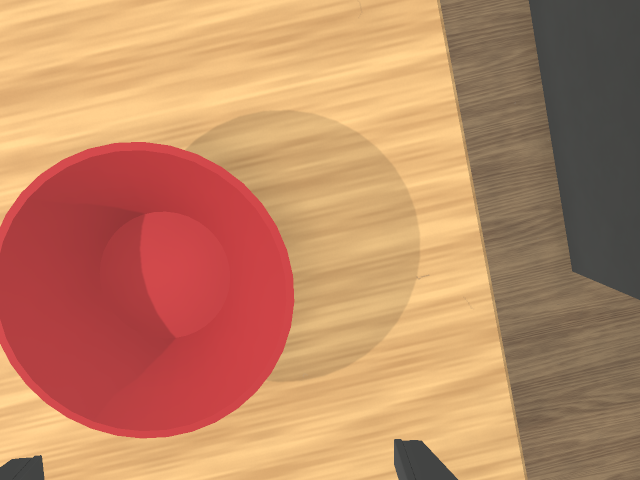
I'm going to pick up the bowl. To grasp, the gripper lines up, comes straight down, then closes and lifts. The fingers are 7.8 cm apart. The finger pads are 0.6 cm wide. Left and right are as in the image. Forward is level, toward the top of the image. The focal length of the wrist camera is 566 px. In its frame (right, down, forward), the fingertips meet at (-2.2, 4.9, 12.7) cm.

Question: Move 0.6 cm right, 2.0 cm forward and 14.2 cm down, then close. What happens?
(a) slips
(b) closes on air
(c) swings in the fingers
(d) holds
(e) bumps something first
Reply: c

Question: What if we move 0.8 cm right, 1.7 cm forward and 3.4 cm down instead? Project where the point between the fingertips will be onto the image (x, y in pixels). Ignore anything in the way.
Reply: (266, 336)

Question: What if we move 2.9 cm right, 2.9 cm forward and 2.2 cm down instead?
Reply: (344, 308)

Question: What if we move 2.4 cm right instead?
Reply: (326, 457)
